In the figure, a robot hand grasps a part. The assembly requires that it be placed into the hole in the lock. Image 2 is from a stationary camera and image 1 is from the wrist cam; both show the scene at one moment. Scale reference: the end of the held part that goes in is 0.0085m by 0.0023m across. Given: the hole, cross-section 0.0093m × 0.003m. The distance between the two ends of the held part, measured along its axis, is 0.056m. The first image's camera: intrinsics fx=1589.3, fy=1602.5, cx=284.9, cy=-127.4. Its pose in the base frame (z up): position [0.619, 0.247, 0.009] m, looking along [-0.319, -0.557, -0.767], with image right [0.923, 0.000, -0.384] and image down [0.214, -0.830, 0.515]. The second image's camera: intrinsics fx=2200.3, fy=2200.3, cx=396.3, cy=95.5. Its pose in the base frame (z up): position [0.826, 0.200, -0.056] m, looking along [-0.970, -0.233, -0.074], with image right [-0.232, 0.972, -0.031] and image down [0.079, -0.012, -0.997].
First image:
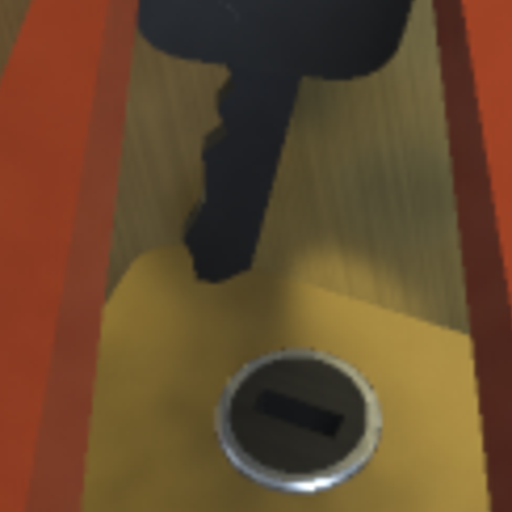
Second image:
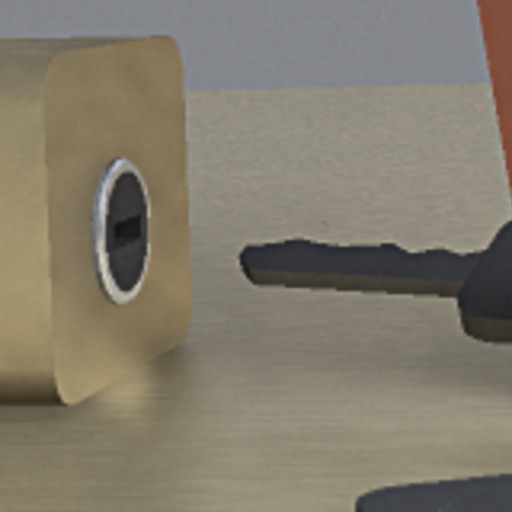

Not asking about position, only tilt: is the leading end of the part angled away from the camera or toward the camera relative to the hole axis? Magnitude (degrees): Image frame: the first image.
4° away

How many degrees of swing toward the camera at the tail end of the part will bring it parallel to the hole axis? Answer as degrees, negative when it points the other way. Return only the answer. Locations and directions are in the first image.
-4

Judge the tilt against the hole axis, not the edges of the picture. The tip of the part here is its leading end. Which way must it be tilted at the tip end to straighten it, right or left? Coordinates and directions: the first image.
right

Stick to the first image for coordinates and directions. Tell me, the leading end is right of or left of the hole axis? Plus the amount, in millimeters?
9 mm left

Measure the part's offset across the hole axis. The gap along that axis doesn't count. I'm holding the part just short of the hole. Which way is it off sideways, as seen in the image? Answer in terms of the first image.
Left.

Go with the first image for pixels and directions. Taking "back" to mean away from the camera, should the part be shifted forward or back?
forward

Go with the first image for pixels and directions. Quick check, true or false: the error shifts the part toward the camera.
False

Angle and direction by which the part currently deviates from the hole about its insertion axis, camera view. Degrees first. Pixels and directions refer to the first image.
23° counterclockwise

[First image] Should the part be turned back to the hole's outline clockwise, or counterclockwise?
clockwise
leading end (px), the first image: (206, 273)
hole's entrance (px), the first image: (298, 413)
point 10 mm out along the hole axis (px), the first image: (298, 349)
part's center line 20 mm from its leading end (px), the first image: (237, 143)
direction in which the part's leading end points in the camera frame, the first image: [-0.18, 0.78, 0.60]
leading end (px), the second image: (244, 257)
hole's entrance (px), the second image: (127, 231)
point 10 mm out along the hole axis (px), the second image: (207, 231)
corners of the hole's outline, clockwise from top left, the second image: (112, 224), (140, 213), (141, 238), (113, 249)
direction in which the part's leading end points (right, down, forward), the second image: [-0.91, -0.02, 0.41]
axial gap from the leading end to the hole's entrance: 11 mm
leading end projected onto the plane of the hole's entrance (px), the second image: (164, 257)
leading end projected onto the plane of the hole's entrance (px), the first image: (209, 340)
